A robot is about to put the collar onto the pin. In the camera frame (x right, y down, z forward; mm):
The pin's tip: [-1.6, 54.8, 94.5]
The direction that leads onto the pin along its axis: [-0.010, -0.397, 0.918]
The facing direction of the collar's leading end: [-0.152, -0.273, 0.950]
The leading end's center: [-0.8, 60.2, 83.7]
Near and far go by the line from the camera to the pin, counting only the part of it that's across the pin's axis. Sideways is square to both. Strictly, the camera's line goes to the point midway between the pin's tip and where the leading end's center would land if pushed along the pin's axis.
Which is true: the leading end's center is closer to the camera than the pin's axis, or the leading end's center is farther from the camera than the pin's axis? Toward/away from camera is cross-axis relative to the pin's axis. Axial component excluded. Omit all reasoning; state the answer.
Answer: farther

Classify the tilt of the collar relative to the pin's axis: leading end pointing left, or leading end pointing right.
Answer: left

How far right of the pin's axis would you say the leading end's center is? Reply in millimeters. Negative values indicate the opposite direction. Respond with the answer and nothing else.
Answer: +0.7

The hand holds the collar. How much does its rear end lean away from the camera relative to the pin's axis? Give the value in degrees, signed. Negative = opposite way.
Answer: -7.4
